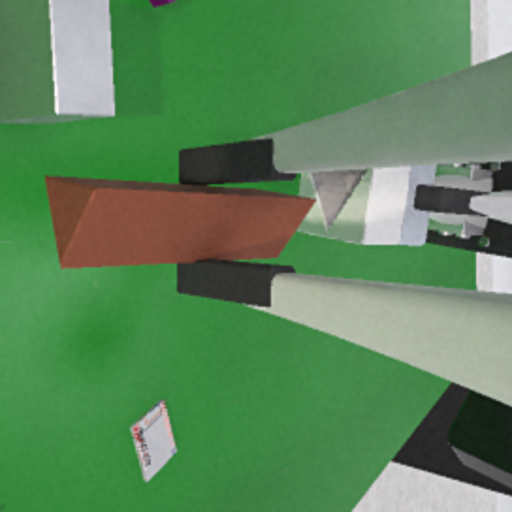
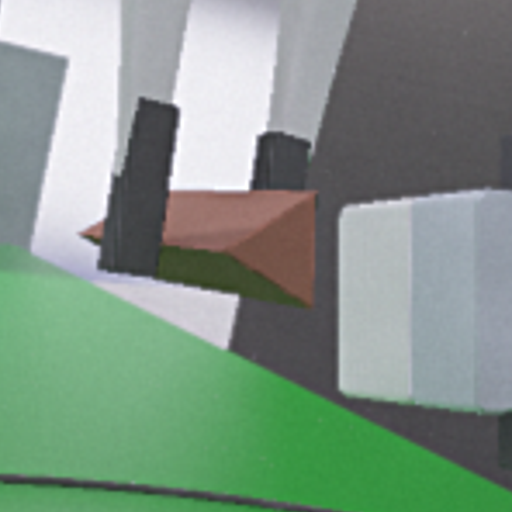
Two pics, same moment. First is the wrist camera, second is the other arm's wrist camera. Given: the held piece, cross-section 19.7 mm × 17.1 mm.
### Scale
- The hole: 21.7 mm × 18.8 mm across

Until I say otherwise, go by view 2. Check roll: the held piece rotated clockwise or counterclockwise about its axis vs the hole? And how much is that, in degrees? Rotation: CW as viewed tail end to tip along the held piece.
Clockwise, 1.7°

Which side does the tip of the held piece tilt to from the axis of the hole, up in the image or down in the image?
Down

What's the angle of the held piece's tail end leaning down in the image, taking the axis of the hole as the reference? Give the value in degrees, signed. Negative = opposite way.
-4.9

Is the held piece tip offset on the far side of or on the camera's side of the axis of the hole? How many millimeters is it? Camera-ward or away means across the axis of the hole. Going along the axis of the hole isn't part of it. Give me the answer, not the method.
Camera's side, 8.1 mm

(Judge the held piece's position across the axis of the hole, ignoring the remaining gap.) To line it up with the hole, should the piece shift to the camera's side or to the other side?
the other side
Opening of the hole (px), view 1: [332, 187]
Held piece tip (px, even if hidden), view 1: [284, 215]
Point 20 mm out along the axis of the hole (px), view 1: [286, 182]
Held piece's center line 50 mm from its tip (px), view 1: [132, 212]
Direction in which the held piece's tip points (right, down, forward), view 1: [0.76, 0.02, 0.65]
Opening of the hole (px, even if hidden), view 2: [426, 301]
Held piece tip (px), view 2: [285, 251]
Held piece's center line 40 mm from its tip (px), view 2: [182, 240]
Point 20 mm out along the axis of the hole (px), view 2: [354, 300]
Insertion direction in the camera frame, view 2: [0.62, -0.02, -0.79]
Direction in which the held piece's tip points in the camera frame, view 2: [0.63, 0.07, -0.77]
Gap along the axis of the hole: 27.6 mm
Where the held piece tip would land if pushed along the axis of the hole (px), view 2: [378, 245]
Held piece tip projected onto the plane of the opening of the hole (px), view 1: [350, 219]

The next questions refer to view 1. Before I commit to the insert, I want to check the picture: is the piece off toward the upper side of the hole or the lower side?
It's off toward the lower side in the picture.

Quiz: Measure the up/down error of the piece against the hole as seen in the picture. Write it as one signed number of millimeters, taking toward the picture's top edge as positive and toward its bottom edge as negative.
-8.8 mm
